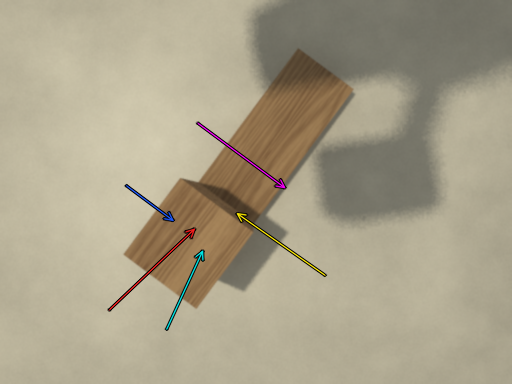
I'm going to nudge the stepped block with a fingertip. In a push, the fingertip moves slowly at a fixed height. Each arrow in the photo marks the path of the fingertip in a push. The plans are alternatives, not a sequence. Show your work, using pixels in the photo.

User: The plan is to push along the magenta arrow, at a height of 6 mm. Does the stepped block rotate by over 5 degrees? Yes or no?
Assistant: Center of mass: [222, 205]
Path: [197, 123] to [284, 187]
Looking along the push, its line passes 28 mm left of the center of mass.
Pushing on the left turns it clockwise.
Answer: Yes

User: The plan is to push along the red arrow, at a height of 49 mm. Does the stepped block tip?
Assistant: Center of mass: [222, 205]
Path: [109, 309] to [194, 229]
The push is 49 mm up, and the edge of the base is 65 mm past the center of mass.
Tipping takes table friction over about 1.3, and most tables have less.
Answer: No
